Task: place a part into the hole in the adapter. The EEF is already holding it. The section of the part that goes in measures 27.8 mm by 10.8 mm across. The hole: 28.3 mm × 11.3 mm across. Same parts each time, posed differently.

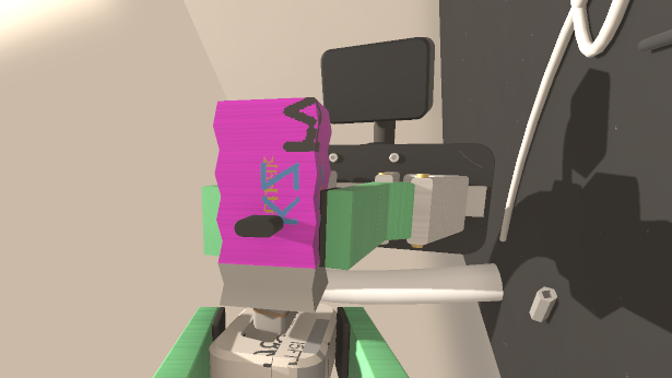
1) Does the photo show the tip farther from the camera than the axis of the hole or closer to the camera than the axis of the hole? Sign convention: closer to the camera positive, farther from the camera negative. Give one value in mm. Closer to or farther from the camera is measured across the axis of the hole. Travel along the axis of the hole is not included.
0.8

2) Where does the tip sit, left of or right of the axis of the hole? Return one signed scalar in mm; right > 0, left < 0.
3.7
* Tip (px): [278, 316]

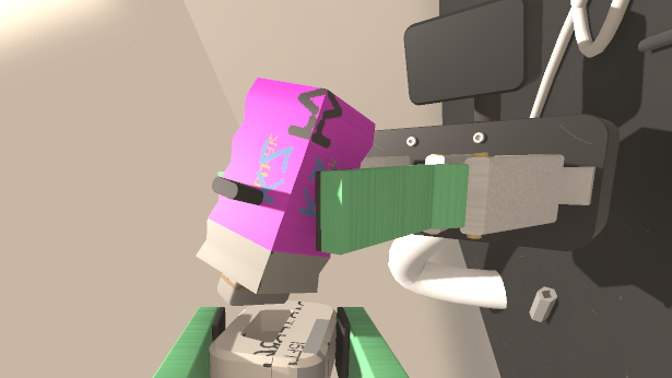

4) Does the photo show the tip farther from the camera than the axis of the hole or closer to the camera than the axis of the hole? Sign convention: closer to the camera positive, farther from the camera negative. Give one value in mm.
-2.4

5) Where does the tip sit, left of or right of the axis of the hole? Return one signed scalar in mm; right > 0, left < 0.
-5.6
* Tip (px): [250, 297]

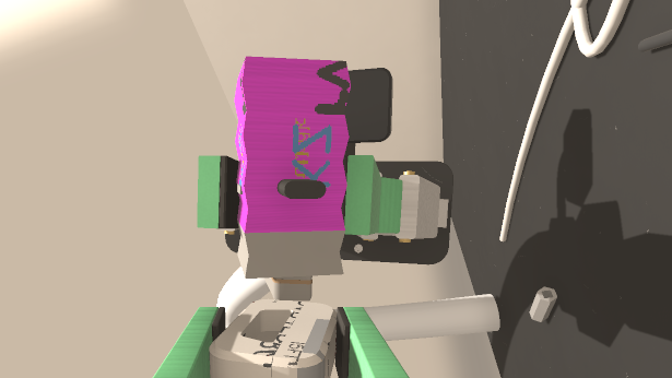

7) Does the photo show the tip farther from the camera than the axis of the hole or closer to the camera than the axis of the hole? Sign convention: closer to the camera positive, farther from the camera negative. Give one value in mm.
0.6

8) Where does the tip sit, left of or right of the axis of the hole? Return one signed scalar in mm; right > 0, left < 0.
5.8
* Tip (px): [285, 288]
